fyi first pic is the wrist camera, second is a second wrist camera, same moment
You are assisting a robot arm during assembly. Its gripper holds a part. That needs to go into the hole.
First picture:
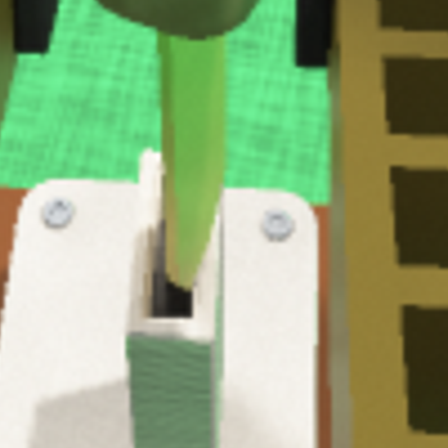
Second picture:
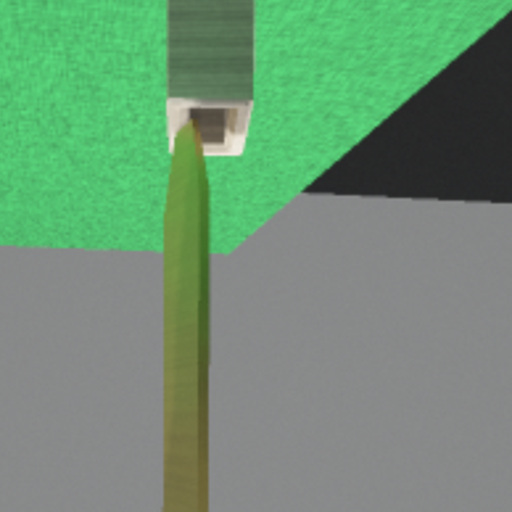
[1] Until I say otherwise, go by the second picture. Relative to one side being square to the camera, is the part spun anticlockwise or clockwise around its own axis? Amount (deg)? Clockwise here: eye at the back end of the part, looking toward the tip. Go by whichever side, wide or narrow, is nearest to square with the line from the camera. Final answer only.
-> Clockwise, 18°

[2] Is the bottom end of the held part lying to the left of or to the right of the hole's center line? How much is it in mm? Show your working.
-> Tip at (186, 126), hole at (207, 132)
Gap along the axis ≈ 0.1 mm
Pushed straight in, it lands at (186, 125)
Its miss has a component of 21.5 px to the left
Scale that way ≈ 9.35 px/mm
Offset = 21.5 / 9.35 = 2.3 mm
So: Left, 2.3 mm

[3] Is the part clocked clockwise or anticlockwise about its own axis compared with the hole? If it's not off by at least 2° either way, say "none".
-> Clockwise
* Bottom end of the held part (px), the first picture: (197, 263)
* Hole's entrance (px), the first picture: (176, 240)
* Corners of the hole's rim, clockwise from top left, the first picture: (161, 169), (201, 172), (191, 315), (149, 313)
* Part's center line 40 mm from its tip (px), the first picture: (194, 31)
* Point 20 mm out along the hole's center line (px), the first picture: (172, 133)
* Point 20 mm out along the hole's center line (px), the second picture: (206, 318)
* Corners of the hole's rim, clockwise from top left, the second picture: (189, 109), (229, 110), (223, 151), (188, 150)
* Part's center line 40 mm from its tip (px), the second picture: (184, 503)
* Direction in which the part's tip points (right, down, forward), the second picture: [0.01, -1.00, -0.06]
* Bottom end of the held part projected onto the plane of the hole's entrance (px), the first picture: (197, 264)
